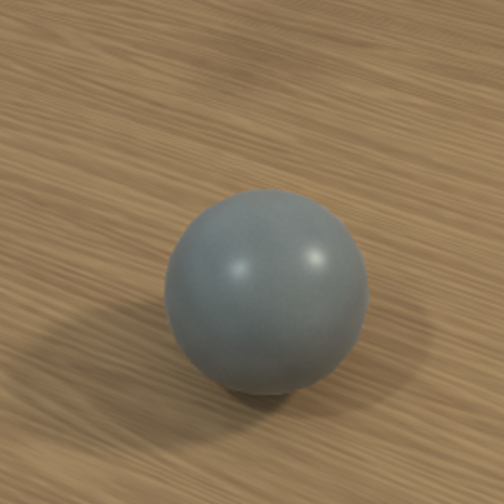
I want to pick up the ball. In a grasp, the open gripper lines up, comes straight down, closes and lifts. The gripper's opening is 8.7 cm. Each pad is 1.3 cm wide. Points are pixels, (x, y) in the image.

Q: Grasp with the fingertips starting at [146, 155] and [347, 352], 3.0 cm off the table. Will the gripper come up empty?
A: No.
